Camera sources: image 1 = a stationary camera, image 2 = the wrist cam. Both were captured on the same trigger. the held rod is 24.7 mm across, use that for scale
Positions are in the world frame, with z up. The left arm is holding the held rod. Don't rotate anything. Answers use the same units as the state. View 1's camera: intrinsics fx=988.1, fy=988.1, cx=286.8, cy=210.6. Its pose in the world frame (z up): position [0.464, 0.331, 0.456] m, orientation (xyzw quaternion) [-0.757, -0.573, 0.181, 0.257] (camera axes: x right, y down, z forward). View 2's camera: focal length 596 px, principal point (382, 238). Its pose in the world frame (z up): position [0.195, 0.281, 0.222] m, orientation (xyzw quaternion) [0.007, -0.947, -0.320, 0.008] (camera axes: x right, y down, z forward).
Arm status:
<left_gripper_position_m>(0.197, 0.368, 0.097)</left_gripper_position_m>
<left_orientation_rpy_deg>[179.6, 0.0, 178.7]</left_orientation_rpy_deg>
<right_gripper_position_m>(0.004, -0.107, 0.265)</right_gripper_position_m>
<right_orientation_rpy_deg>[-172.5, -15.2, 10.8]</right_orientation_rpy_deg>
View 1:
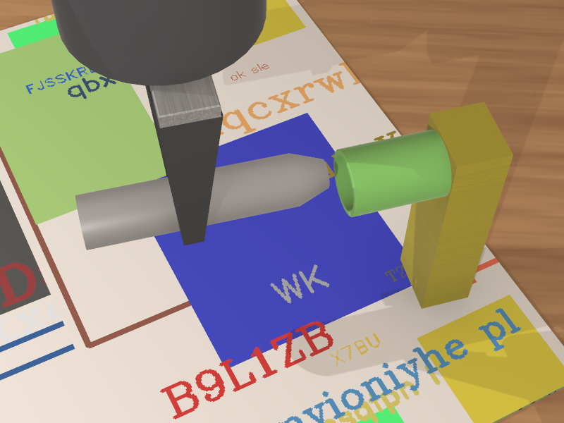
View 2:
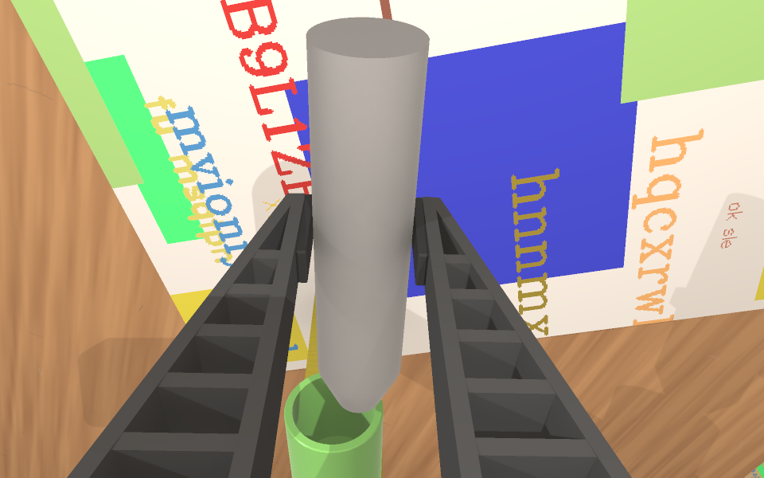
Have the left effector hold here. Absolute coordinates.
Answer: (0.197, 0.368, 0.097)
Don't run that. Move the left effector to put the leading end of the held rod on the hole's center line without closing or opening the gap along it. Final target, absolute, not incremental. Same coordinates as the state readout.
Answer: (0.205, 0.368, 0.097)
